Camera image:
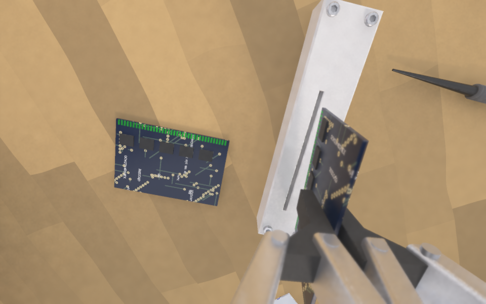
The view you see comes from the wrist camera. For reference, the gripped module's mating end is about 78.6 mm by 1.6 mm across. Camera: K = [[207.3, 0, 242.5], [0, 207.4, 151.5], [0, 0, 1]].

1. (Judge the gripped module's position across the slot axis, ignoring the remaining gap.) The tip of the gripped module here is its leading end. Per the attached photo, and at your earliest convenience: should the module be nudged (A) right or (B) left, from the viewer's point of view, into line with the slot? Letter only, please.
B

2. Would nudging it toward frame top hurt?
No

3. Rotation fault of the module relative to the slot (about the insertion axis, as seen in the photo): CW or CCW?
CCW

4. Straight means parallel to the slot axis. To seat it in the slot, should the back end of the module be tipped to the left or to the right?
right

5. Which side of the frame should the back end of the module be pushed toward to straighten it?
Right

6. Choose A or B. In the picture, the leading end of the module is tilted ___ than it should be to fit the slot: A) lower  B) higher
B
